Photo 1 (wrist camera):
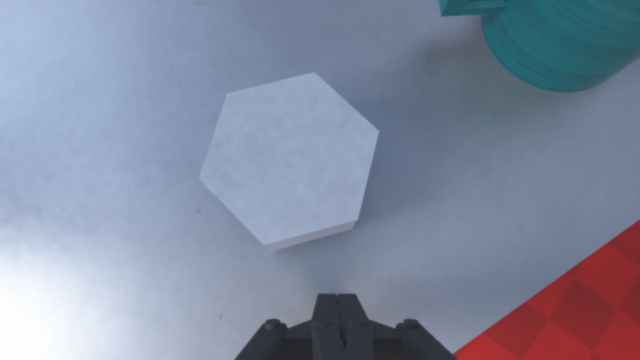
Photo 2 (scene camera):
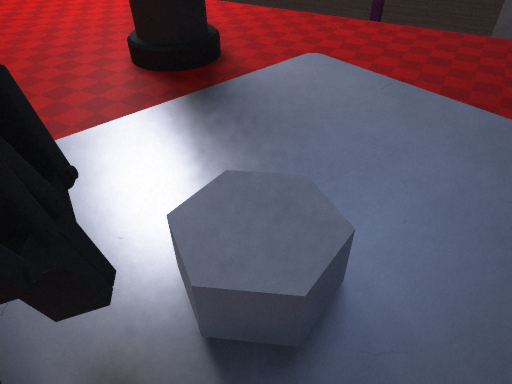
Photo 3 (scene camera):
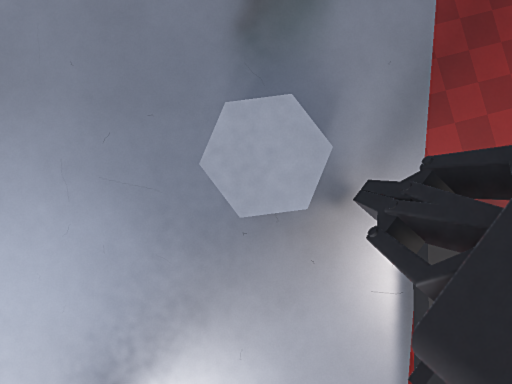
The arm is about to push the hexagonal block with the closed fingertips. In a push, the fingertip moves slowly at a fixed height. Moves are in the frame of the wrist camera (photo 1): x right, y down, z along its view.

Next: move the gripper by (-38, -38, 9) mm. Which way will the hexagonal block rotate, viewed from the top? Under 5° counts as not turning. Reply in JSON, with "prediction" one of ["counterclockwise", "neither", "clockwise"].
{"prediction": "clockwise"}
